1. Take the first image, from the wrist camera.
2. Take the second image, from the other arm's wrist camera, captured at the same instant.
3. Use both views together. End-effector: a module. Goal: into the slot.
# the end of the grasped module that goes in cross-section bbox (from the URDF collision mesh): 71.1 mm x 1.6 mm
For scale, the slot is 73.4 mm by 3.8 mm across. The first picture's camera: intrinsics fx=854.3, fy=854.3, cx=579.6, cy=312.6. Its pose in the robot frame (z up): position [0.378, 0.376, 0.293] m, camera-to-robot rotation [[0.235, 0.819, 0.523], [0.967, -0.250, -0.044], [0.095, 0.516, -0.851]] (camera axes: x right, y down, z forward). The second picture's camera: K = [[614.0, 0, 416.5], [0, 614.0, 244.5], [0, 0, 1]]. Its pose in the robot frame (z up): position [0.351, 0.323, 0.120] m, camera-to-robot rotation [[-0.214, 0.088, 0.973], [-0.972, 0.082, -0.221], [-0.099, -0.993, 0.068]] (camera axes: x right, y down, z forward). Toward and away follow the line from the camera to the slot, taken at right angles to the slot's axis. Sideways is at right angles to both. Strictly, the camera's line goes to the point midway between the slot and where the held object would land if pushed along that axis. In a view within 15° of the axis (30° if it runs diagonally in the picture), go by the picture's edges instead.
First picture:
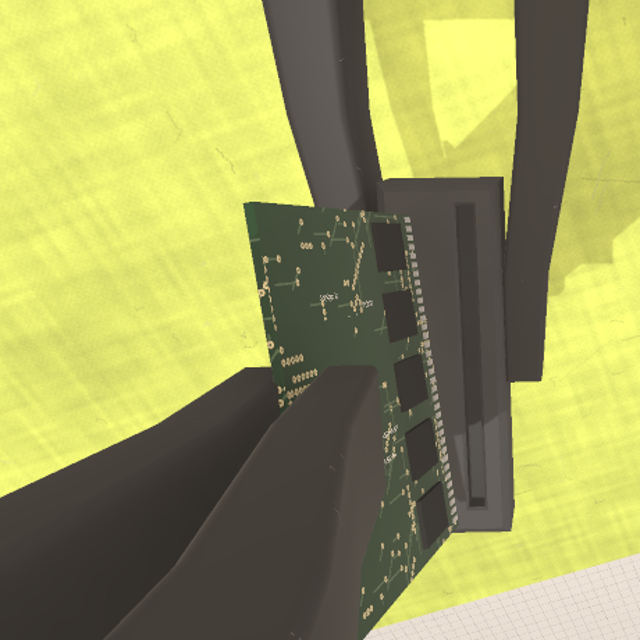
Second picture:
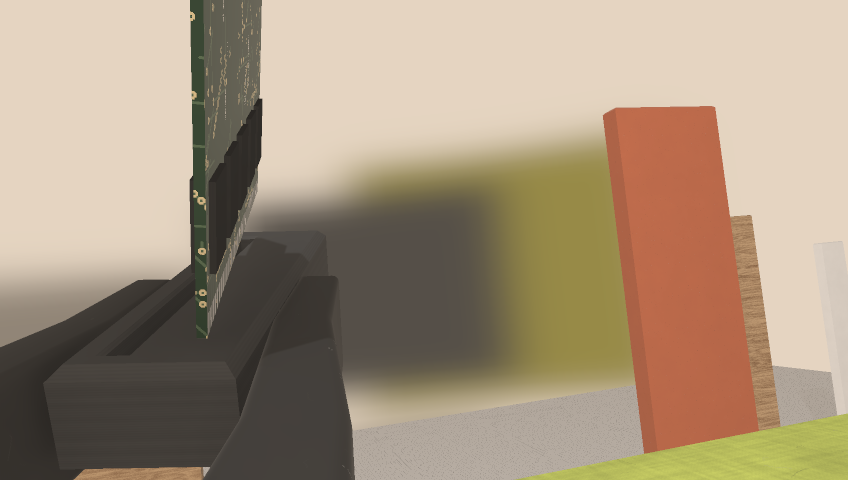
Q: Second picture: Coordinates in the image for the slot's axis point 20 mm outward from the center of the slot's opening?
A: (188, 183)
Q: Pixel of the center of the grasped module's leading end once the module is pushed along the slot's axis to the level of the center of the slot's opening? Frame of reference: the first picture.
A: (436, 363)
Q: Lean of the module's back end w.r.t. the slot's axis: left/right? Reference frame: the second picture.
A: Right
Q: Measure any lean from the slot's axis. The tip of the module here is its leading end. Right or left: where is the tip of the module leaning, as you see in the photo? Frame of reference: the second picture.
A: left
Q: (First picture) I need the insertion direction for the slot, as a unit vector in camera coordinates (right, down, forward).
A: [-0.01, -0.22, 0.98]
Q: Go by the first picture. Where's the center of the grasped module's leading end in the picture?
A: (431, 372)
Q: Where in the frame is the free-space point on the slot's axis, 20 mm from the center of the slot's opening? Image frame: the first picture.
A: (459, 389)
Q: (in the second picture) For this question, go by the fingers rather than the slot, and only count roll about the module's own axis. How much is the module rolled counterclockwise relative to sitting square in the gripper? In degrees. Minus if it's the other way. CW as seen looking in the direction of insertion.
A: 8
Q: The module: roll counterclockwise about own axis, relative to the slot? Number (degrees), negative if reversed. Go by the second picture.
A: 8
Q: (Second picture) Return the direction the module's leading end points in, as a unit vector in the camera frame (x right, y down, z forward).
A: [-0.12, 0.92, 0.38]
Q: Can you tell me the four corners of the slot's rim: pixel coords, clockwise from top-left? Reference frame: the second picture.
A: (101, 354), (240, 236), (254, 236), (127, 353)
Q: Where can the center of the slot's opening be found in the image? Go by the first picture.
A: (470, 363)
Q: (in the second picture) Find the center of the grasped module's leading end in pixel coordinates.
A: (234, 246)
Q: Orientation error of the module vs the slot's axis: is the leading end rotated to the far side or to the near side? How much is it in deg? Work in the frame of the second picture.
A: 10° to the far side
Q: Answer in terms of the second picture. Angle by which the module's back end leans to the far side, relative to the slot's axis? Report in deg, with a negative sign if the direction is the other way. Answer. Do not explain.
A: -10
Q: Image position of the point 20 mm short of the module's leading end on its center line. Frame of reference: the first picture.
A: (401, 387)
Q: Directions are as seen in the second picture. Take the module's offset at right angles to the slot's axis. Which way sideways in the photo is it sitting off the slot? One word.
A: right
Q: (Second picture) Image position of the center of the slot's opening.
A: (199, 279)
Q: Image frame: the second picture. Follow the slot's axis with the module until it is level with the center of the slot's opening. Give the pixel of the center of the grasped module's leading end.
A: (238, 278)
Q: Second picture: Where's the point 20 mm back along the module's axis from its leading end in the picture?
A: (235, 151)
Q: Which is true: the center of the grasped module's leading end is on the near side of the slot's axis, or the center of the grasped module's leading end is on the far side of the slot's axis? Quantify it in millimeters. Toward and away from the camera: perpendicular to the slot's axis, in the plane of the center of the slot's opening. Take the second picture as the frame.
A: 2.7 mm to the near side
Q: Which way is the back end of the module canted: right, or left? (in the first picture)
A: It's canted left.
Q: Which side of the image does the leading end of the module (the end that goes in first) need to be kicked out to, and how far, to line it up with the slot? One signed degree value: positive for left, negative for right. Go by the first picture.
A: 11°
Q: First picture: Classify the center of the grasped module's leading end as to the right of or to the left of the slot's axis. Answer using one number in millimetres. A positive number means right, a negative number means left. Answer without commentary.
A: -7.2
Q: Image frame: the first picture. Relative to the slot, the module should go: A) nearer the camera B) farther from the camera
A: A
